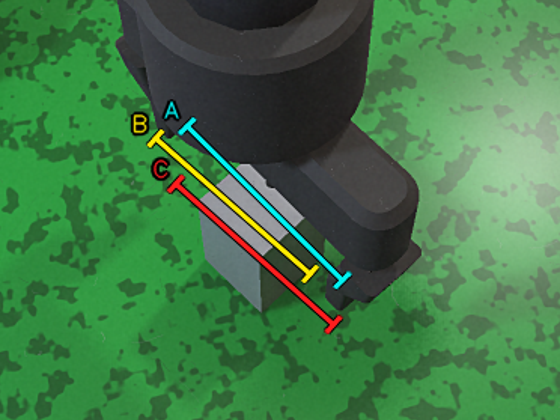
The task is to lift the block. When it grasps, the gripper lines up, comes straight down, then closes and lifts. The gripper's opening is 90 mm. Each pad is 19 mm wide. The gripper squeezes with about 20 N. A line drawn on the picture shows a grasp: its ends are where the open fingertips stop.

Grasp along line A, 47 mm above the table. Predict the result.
It's held firmly, and lifts cleanly.
